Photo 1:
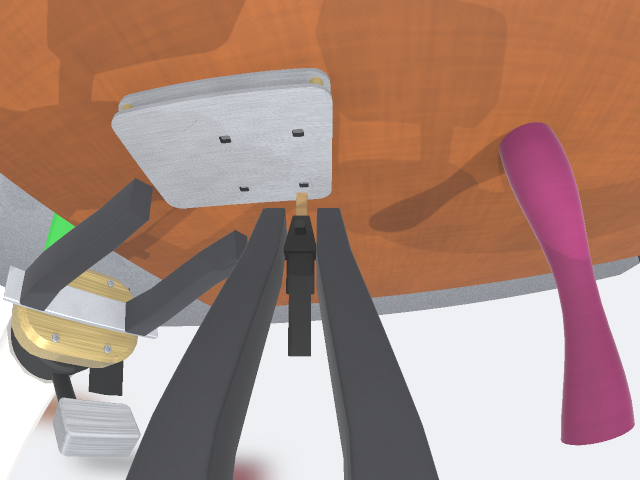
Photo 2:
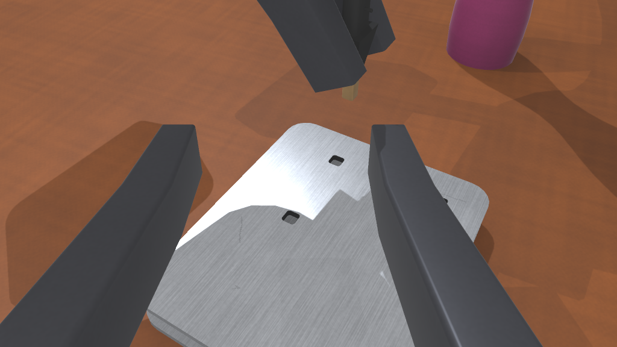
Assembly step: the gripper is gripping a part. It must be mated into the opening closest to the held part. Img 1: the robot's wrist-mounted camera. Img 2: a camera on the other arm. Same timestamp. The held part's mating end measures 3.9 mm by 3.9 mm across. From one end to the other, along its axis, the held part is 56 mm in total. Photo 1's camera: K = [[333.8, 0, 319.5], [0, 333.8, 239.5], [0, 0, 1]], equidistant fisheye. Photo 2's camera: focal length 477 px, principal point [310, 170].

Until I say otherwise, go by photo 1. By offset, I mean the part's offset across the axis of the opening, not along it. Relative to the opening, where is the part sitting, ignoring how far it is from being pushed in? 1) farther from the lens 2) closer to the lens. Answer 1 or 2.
1

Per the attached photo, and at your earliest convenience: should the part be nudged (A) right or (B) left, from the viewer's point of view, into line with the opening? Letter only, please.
B

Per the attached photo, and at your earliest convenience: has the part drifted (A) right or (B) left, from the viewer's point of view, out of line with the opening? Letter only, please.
A

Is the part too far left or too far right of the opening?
right

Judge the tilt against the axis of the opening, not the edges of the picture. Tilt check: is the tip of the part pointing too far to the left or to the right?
right
